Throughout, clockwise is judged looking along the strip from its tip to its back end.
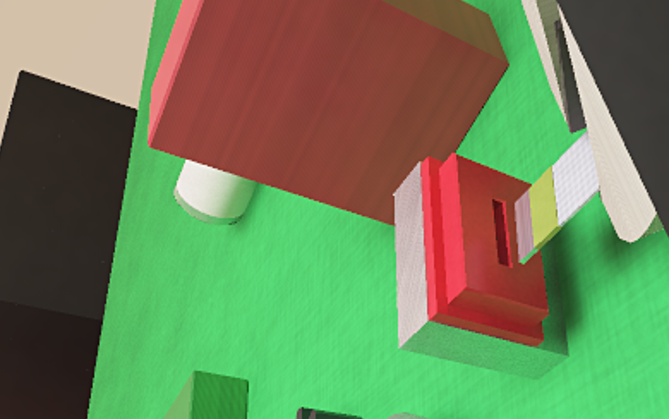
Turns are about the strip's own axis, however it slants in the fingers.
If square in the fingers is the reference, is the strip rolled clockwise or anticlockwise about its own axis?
anticlockwise

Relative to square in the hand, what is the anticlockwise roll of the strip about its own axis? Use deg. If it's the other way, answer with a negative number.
23
